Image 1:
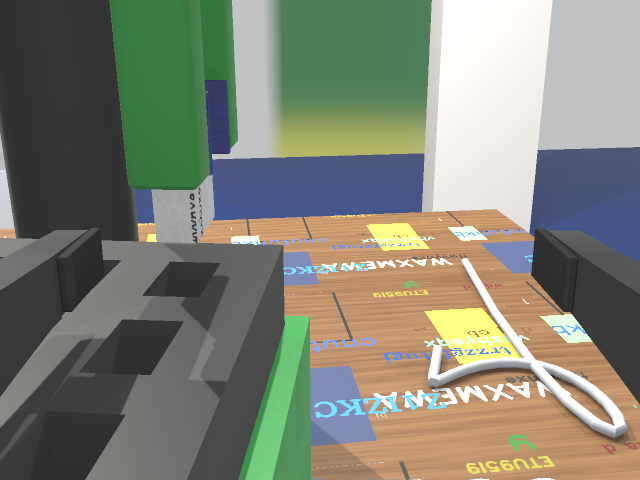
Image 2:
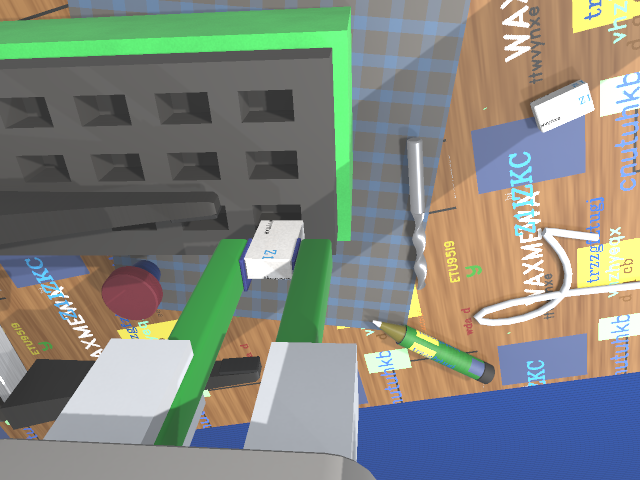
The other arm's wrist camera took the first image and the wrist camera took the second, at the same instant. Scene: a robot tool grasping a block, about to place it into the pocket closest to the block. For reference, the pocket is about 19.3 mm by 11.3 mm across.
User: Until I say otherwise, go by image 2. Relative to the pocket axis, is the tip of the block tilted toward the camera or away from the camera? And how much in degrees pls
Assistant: 1 deg toward
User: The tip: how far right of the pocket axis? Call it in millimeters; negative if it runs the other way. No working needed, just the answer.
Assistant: 3.5
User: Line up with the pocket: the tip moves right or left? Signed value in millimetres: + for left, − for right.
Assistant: 3.5
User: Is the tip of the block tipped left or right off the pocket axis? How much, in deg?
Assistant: 2 deg right
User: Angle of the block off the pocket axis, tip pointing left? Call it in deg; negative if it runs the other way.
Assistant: -2
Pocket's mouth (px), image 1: x=183, y=278
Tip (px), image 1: x=187, y=231
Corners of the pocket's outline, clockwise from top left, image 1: x=170, y=261, x=220, y=262, x=199, y=297, x=141, y=295
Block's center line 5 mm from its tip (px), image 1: x=185, y=208
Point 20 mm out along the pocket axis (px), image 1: x=177, y=184
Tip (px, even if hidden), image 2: x=283, y=229
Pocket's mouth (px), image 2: x=277, y=217
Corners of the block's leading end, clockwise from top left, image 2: x=262, y=221, x=301, y=221, x=303, y=237, x=265, y=237
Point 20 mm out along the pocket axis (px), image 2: x=269, y=242
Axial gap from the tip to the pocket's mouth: 9.1 mm
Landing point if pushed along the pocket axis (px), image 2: x=286, y=218
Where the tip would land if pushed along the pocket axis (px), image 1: x=189, y=272
